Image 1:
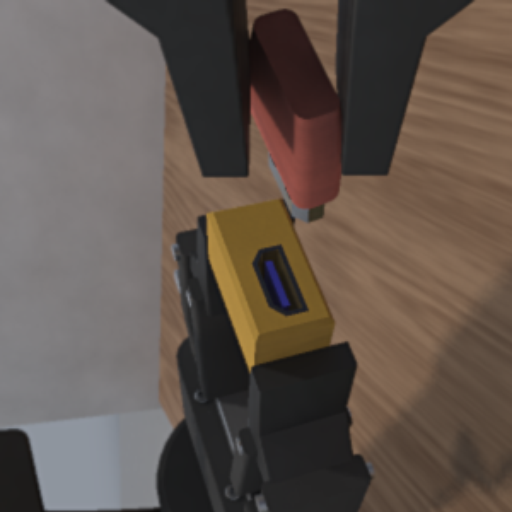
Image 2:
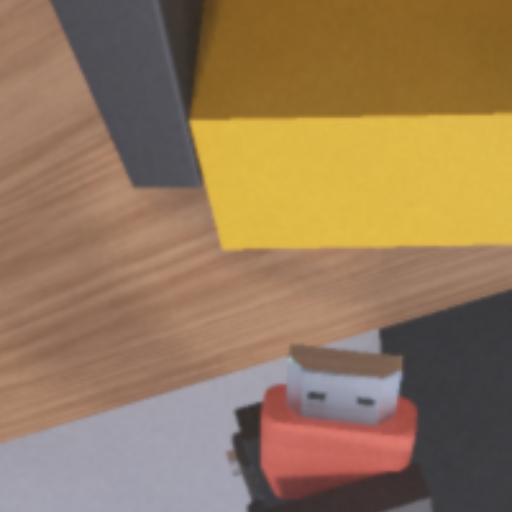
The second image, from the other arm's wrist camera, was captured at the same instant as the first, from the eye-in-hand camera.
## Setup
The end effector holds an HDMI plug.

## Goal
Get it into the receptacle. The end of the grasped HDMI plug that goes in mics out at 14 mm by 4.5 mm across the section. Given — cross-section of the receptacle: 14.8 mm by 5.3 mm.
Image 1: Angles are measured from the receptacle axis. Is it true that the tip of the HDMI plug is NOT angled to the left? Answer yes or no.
yes

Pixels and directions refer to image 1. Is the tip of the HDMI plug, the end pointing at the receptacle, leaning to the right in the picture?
Yes

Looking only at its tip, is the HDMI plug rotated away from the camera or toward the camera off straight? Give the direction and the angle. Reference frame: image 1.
Away from the camera, 10°

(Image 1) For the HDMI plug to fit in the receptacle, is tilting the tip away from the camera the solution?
No

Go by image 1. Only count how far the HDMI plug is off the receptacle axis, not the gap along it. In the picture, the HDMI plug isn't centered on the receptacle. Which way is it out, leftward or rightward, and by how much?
Rightward, 1 mm

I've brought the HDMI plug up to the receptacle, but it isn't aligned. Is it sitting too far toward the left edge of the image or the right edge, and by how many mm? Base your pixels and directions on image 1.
The right edge, 1 mm

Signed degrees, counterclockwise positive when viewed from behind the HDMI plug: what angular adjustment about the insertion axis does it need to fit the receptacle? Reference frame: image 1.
-3

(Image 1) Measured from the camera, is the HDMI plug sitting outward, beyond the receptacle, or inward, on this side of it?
Inward

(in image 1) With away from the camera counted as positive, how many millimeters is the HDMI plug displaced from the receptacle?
-2 mm

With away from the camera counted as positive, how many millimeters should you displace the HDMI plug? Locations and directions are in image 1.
2 mm
